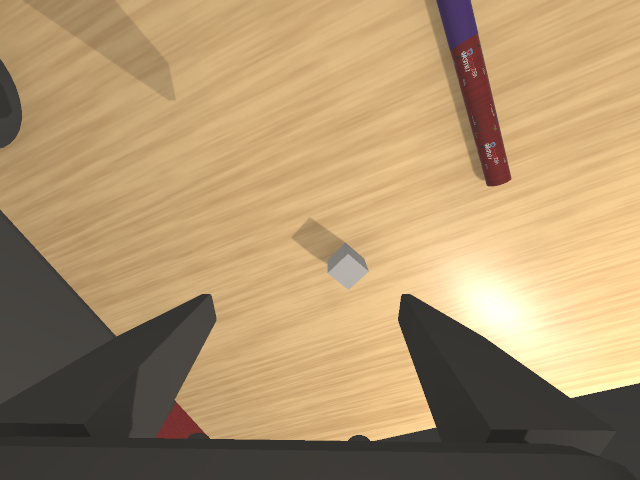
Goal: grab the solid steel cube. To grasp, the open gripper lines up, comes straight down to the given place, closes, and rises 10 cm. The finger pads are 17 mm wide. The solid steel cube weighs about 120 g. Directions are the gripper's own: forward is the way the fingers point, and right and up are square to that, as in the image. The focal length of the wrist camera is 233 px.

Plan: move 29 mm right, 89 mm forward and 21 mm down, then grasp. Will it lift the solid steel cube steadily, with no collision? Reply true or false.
true

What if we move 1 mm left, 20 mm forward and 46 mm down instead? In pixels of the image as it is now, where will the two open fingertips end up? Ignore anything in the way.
[237, 344] and [381, 344]

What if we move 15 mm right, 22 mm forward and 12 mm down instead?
[256, 300] and [410, 300]
